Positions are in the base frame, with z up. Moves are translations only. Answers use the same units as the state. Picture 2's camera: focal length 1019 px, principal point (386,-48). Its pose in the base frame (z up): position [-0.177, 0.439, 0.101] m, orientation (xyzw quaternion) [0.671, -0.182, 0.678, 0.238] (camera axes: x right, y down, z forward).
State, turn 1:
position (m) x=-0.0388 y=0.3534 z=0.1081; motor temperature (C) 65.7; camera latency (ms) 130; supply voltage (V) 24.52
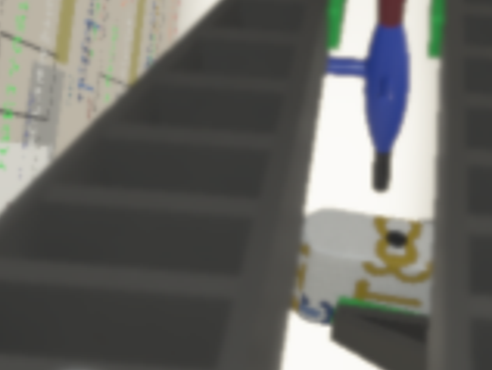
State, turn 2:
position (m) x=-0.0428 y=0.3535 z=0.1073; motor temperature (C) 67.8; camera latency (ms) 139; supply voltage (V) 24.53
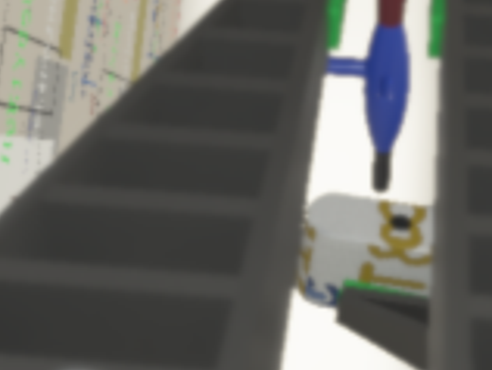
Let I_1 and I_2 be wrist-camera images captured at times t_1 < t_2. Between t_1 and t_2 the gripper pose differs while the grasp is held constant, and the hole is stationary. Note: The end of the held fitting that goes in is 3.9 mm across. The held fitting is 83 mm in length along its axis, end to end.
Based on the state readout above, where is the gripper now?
x=-0.0428 y=0.3535 z=0.1073
